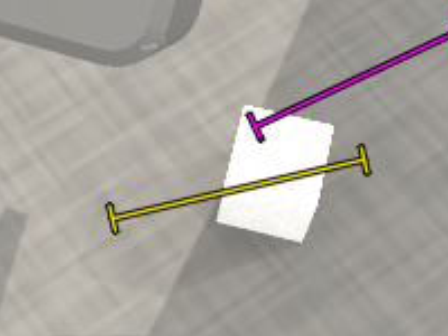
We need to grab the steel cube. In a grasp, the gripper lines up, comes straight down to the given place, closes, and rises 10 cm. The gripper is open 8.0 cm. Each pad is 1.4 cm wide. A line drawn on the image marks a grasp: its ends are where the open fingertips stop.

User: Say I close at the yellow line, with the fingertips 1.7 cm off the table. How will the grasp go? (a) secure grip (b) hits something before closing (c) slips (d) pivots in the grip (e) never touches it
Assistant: a
